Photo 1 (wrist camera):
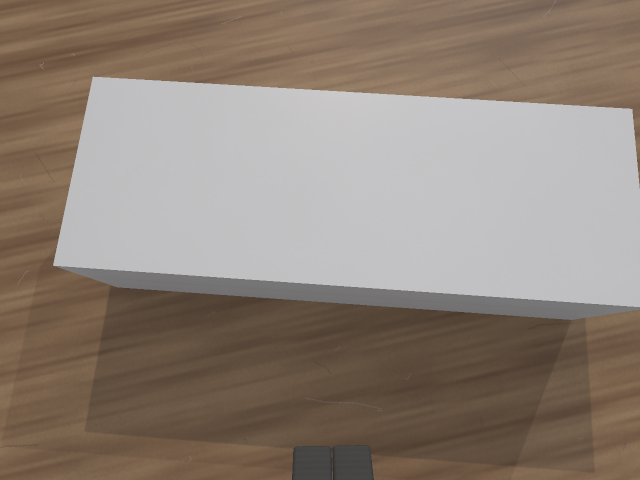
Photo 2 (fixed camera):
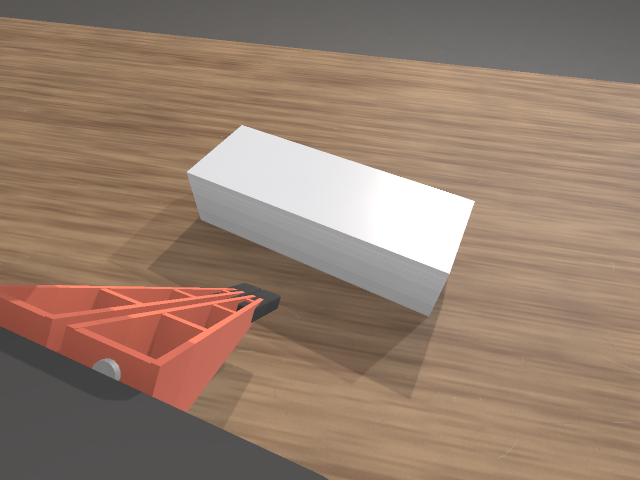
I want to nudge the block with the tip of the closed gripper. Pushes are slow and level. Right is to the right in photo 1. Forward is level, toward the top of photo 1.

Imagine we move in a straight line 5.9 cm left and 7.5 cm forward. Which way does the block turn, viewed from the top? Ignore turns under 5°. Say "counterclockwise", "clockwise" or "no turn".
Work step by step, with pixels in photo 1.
The push goes from (331, 453) to (134, 185).
In photo 1, it goes mostly up.
The center of mass is at (349, 206).
The push's line passes left of the center of mass.
Pushing up, left of the center of mass, turns it clockwise.
Answer: clockwise
